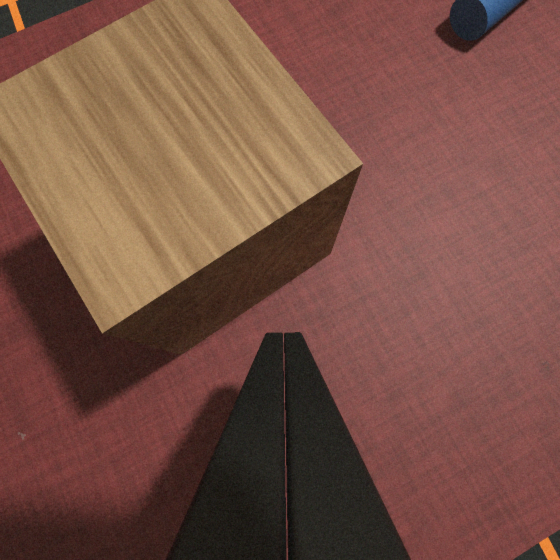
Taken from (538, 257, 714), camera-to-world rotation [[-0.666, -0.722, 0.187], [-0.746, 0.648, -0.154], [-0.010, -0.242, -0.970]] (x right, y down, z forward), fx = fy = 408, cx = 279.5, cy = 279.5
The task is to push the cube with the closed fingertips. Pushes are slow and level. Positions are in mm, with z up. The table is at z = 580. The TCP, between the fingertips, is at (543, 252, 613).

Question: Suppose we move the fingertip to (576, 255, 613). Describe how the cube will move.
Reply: It slides, and turns clockwise by about 15° (seen from above).

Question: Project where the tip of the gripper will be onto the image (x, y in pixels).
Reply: (190, 262)

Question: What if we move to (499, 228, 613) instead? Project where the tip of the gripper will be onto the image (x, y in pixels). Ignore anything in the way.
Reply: (487, 427)

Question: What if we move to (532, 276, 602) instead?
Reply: (243, 449)

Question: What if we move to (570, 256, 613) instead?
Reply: (201, 282)

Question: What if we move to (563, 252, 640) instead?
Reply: (213, 263)
